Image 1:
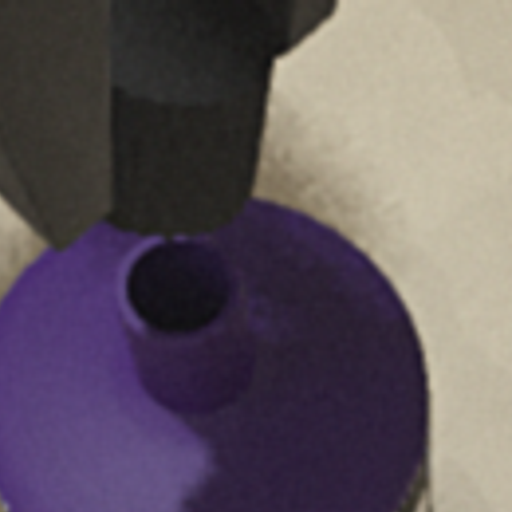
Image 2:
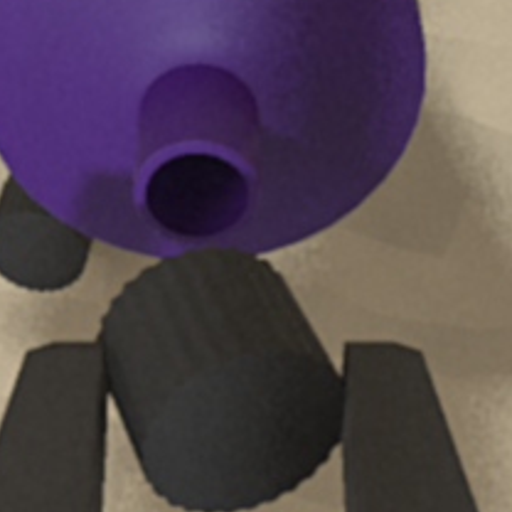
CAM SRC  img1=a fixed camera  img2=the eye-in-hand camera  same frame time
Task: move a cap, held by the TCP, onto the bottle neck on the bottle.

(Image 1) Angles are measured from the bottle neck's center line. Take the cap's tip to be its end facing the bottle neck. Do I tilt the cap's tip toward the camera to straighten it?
No.
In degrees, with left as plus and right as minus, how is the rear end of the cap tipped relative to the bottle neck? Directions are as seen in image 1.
-15°
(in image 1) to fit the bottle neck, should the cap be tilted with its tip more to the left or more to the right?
right
